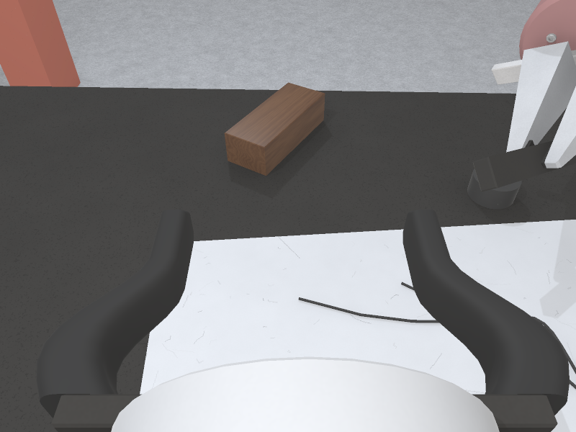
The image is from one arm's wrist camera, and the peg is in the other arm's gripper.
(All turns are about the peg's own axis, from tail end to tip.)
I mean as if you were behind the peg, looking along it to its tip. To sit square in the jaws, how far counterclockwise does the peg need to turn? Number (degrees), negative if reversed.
+15
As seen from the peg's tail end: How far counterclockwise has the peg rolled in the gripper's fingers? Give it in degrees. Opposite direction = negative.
-15
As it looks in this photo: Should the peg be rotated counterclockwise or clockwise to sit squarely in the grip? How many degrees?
clockwise, 15°
